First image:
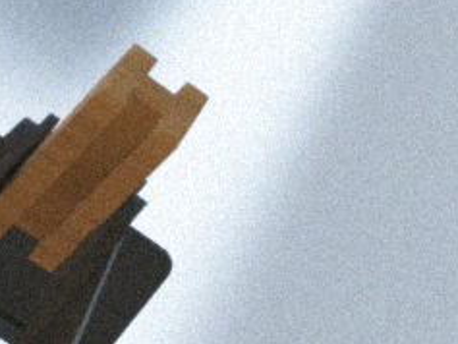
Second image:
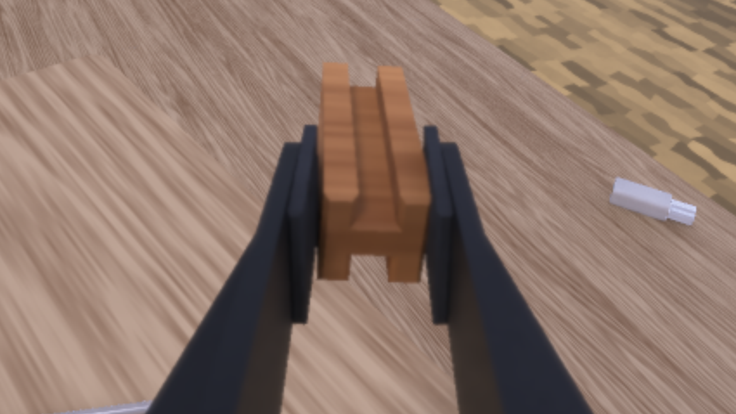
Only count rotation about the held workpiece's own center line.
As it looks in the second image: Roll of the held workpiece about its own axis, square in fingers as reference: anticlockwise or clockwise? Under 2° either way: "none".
Clockwise

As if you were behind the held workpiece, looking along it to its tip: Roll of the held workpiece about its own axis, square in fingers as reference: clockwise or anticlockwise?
Clockwise

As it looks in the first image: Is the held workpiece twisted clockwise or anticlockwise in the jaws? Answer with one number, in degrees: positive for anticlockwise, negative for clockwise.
6

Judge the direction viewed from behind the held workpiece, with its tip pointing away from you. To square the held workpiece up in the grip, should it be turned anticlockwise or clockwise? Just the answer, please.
Anticlockwise
